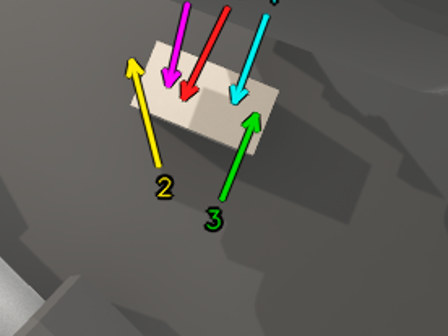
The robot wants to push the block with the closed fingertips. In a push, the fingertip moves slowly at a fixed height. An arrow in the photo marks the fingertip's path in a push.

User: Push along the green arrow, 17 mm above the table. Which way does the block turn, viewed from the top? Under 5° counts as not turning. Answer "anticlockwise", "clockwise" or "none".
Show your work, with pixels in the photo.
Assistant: The push goes from (222, 198) to (255, 115).
In the photo, it goes mostly up.
The center of mass is at (203, 100).
The push's line passes right of the center of mass.
Pushing up, right of the center of mass, turns it counterclockwise.
Answer: anticlockwise
